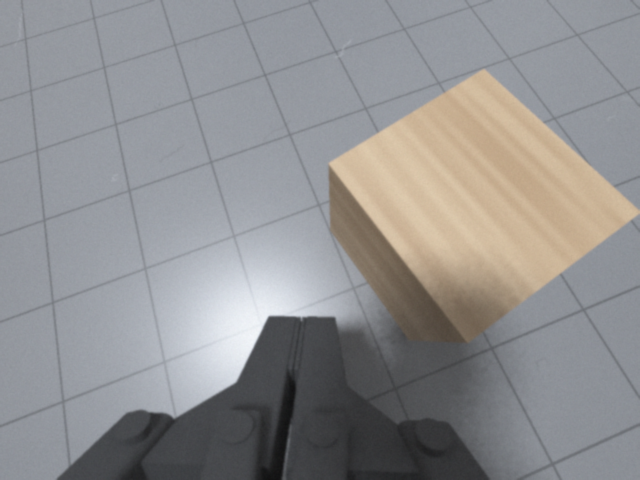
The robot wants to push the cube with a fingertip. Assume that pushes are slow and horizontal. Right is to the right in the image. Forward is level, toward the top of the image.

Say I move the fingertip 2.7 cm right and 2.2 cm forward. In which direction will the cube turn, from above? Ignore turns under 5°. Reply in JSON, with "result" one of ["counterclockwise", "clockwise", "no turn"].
{"result": "no turn"}

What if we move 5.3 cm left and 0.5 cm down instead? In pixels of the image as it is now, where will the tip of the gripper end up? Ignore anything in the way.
[103, 339]
